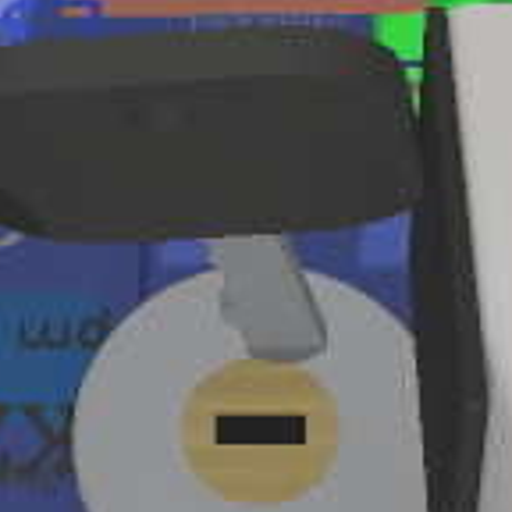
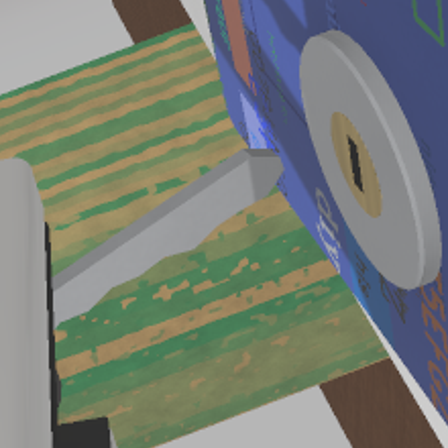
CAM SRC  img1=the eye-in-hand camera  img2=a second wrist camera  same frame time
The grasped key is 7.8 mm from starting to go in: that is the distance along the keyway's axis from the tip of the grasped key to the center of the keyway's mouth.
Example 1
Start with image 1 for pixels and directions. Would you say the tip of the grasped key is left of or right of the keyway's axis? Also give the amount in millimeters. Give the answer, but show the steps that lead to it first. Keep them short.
Leading end at [288, 350], keyway at [260, 429]
Gap along the axis ≈ 7.8 mm
Pushed straight in, it lands at [287, 393]
Its miss has a component of 27.3 px right
Scale that way ≈ 12.39 px/mm
Offset = 27.3 / 12.39 = 2.2 mm
Answer: Right, 2.2 mm
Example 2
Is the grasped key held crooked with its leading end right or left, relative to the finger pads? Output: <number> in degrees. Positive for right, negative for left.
9
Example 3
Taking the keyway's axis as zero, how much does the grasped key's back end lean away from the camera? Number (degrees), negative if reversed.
-11
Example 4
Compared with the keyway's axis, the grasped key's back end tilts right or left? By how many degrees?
Left, 8°
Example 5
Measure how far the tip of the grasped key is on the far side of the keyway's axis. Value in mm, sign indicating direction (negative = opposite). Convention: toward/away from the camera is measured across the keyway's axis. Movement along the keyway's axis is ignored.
3.2
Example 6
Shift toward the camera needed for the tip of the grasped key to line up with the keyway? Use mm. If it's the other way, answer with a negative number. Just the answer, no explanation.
3.2
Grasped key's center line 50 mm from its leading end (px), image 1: [179, 131]
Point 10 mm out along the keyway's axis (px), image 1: [260, 374]
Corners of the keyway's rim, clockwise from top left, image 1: [215, 415], [305, 414], [306, 444], [215, 445]
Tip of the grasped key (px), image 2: [277, 159]
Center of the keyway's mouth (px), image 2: [355, 164]
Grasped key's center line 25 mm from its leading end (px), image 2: [95, 282]
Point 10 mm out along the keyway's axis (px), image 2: [273, 196]
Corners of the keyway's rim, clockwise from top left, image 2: [347, 133], [357, 145], [364, 195], [354, 182]
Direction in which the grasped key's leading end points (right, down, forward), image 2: [0.83, -0.55, 0.09]
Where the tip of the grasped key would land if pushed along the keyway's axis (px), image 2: [341, 134]
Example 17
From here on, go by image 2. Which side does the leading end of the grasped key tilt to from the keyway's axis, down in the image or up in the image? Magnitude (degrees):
Up, 13°
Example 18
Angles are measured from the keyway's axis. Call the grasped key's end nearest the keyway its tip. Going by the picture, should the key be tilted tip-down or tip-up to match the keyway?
tip-down
